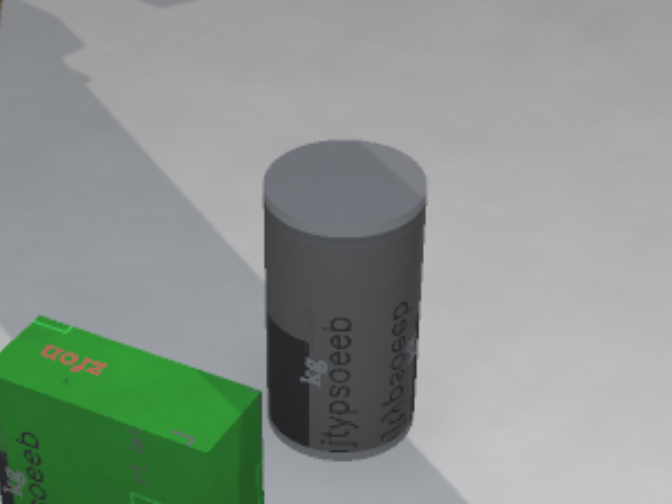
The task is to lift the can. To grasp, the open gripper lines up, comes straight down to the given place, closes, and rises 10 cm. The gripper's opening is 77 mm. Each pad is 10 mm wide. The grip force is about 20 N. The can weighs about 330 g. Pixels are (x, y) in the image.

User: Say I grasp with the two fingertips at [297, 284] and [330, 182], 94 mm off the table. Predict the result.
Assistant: It's held firmly, and lifts cleanly.
